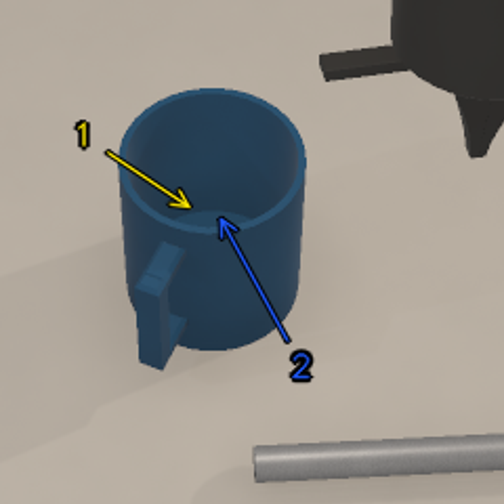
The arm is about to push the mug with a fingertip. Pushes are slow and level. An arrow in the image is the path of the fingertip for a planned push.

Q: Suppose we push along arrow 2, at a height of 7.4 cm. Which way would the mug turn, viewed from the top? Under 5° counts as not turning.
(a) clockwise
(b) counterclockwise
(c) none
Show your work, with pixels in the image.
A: The push goes from (287, 340) to (221, 219).
In the image, it goes mostly up.
The center of mass is at (207, 239). Projected to the push's height, it's at (207, 194).
The push's line passes through the center of mass.
Pushing up, through the center of mass, slides it with almost no turn.
Answer: c
